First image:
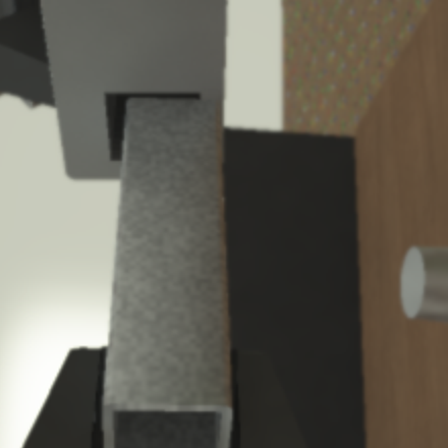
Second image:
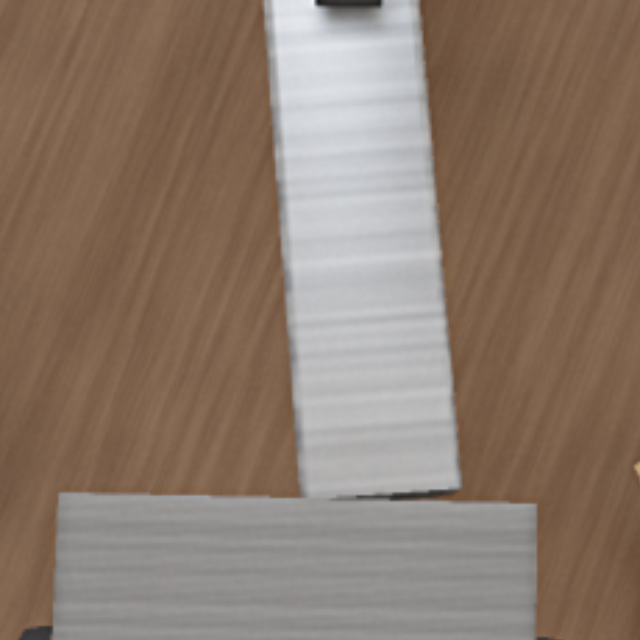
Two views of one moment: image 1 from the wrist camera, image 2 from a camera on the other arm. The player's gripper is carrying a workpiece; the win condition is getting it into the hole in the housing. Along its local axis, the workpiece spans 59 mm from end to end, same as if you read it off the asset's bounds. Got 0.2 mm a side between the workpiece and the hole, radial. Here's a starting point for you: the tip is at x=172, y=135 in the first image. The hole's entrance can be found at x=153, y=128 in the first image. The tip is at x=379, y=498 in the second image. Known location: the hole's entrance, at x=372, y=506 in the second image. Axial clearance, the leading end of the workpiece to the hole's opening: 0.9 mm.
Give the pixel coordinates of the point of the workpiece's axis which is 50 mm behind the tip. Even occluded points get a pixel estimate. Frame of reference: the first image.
x=167, y=379

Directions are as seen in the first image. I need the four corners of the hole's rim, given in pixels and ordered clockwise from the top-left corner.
x=104, y=92, x=200, y=93, x=199, y=160, x=110, y=160

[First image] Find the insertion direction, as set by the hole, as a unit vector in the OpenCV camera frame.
[0.02, -0.74, 0.67]

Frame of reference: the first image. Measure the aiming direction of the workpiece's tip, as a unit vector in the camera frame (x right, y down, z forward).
[0.00, -0.67, 0.74]

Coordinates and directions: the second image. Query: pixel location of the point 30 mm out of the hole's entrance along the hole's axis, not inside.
x=378, y=195

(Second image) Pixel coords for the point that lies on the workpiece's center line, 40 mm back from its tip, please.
x=347, y=100

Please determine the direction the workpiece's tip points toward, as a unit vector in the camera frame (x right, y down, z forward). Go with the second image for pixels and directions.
[0.07, 0.99, -0.12]

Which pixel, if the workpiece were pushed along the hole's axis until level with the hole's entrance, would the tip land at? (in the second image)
x=379, y=507

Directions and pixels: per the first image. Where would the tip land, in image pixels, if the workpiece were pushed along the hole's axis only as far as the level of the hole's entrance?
x=172, y=131

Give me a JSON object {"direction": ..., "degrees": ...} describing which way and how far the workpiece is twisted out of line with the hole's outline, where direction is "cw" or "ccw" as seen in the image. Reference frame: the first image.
{"direction": "cw", "degrees": 2}

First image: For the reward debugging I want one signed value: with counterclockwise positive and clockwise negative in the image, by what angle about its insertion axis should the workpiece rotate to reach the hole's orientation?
2°

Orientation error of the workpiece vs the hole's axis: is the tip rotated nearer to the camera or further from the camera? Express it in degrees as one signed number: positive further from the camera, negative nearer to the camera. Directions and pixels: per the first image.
+6

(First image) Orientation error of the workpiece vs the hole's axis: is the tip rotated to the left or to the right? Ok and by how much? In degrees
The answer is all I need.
0°
